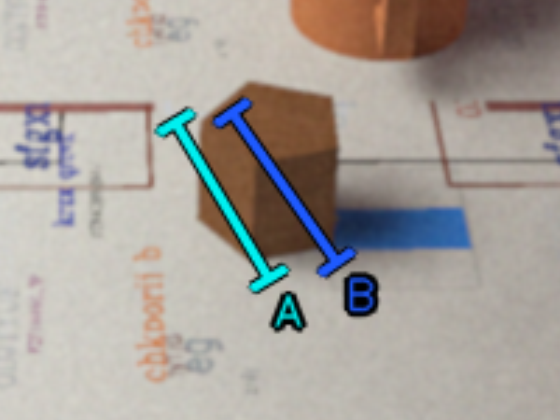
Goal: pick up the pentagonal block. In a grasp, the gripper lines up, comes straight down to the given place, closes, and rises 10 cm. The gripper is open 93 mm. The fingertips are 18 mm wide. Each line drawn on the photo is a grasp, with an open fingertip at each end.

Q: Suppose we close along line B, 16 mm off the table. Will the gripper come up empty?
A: No
